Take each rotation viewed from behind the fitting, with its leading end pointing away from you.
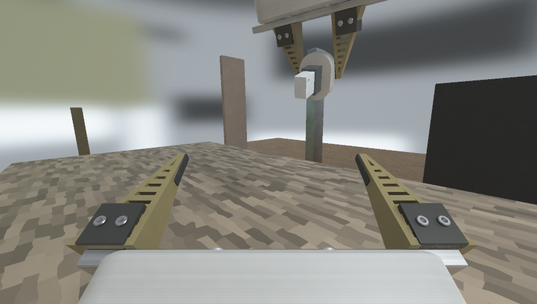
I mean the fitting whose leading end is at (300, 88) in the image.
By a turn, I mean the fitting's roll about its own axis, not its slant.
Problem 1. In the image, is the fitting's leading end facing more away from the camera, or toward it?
toward

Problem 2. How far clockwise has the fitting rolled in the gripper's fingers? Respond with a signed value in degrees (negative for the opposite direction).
-8
